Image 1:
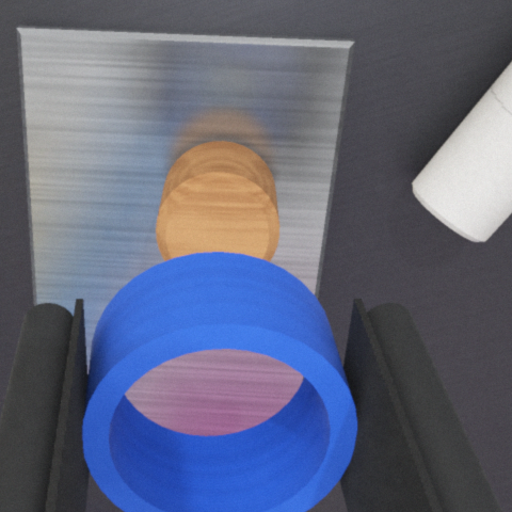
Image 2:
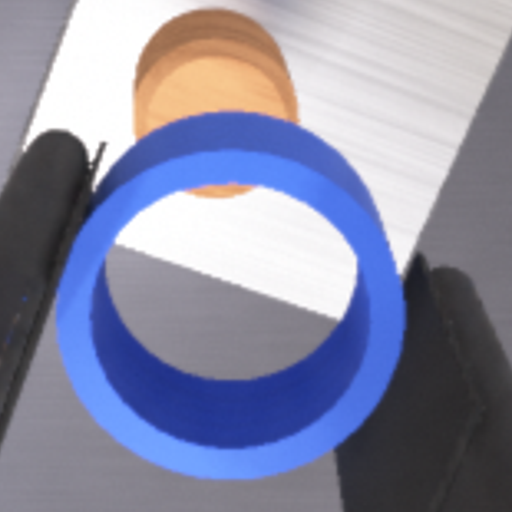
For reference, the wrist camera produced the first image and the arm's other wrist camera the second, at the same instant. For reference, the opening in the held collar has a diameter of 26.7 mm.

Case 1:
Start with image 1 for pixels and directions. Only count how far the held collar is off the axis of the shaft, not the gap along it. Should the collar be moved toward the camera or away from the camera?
away from the camera

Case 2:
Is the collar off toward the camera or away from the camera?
toward the camera

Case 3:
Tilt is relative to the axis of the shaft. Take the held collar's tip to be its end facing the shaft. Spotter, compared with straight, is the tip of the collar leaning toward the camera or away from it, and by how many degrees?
Toward the camera, 3.1°

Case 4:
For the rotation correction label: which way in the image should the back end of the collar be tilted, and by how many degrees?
Left, 4.6°
